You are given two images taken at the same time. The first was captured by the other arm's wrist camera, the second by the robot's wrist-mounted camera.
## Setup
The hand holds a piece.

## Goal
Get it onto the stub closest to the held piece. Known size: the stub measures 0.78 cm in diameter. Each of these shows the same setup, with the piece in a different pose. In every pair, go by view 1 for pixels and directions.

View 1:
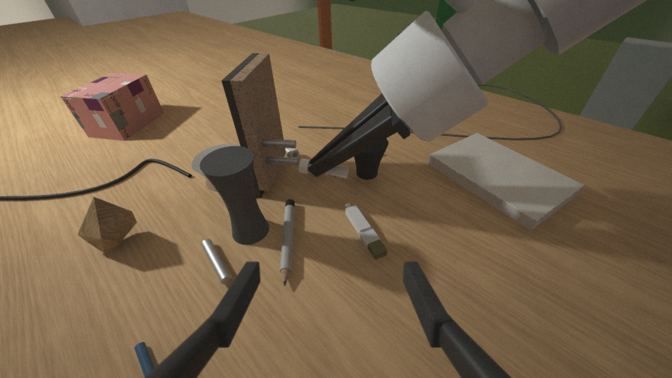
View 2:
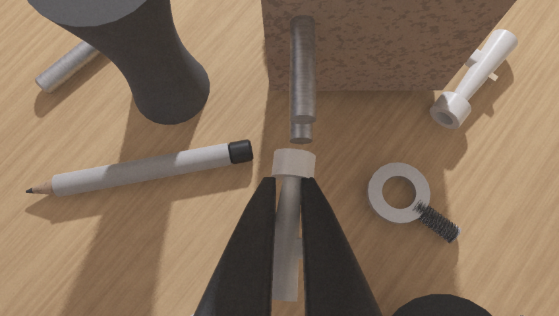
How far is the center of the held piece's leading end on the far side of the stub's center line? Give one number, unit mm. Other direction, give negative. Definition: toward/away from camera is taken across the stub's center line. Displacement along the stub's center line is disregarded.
0.5
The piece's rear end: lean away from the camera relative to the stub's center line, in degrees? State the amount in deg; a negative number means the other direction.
-4
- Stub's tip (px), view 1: [297, 161]

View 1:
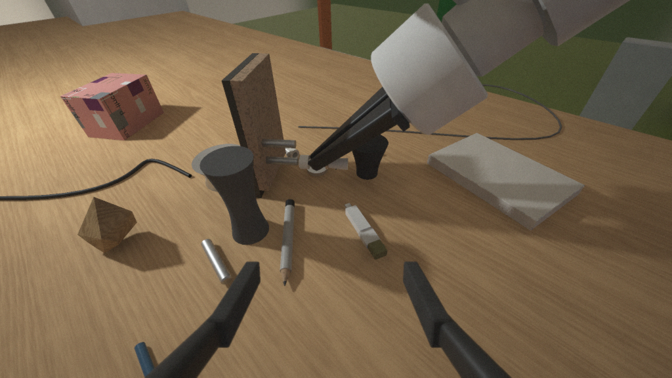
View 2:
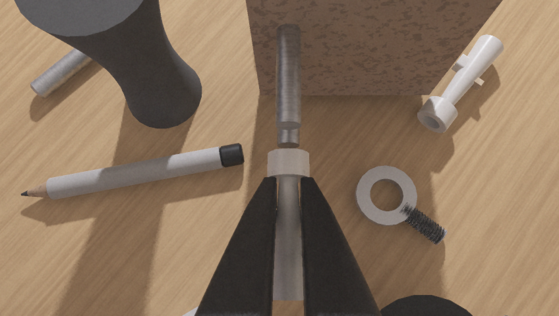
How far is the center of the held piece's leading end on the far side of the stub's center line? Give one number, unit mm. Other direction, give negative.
0.0
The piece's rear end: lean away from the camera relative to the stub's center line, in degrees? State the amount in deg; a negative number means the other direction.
0
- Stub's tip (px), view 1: [297, 161]
